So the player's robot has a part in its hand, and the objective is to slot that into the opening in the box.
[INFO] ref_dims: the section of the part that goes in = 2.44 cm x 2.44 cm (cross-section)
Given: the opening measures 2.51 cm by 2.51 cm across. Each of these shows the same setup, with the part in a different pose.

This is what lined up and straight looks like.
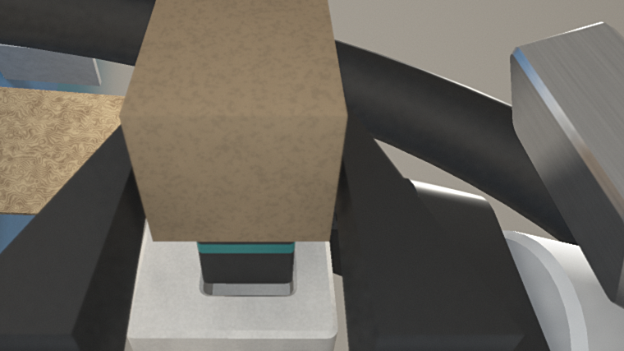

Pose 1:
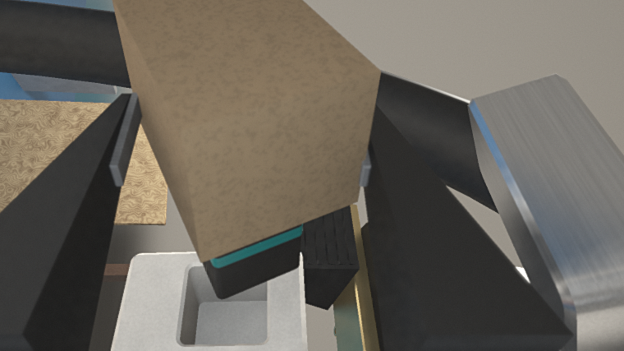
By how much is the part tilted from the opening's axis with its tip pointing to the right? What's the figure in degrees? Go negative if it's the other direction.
-3
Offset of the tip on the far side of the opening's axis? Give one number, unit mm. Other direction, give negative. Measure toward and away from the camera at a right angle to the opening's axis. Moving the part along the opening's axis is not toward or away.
4.2
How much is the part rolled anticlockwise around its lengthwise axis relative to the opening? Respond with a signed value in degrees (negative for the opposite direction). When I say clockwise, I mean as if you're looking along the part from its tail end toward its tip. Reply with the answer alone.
25

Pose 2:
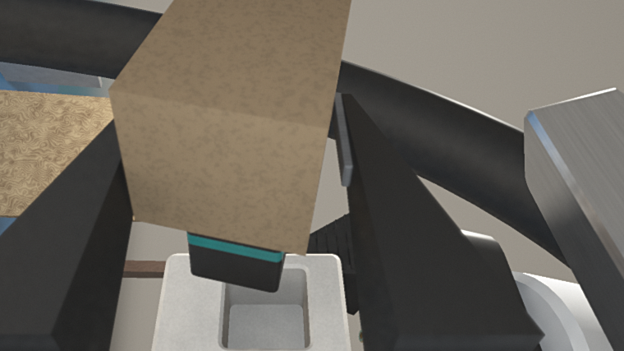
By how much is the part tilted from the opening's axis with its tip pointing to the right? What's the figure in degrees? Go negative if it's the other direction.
-3
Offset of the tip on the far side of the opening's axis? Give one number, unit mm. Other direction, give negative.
8.4
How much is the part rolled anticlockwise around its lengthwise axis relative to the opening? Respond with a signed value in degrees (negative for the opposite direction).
-12

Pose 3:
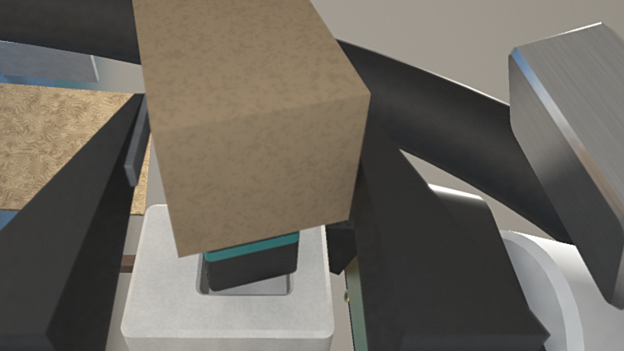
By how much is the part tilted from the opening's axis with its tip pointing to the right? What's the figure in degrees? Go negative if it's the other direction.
0
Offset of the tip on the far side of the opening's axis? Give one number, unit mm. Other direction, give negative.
0.0
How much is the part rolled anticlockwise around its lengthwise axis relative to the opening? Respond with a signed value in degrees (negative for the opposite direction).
15

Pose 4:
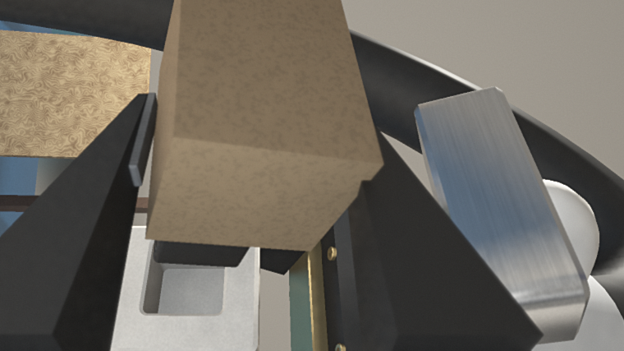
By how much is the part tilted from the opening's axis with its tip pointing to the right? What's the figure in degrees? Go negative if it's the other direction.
-17
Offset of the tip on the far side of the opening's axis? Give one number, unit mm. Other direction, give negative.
1.1
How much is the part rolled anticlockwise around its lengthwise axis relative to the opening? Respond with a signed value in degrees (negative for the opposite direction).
4
